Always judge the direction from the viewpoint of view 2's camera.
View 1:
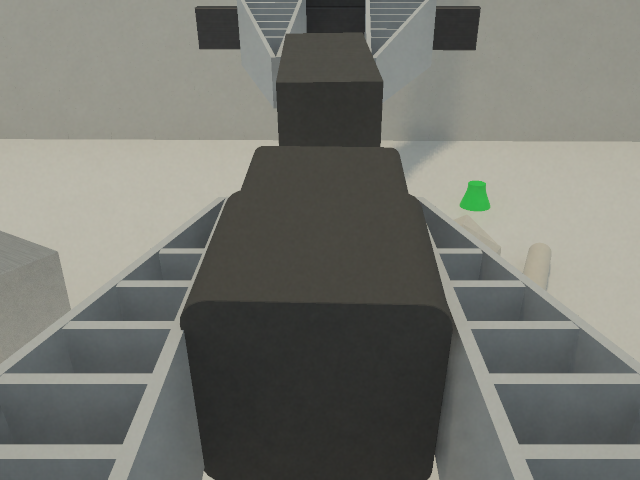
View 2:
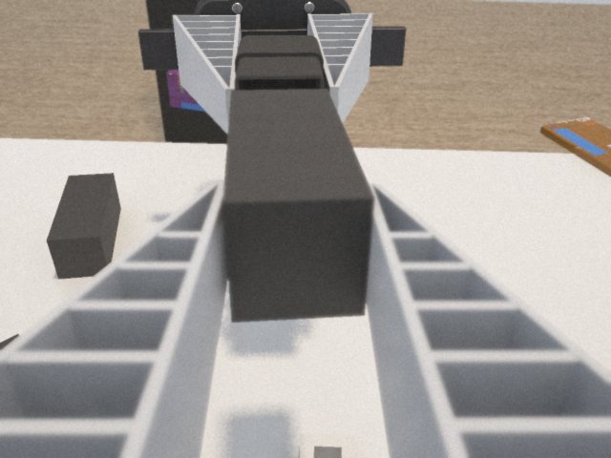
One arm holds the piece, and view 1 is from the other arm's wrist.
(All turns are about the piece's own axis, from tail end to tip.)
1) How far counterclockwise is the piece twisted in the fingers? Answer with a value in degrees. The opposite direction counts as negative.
0
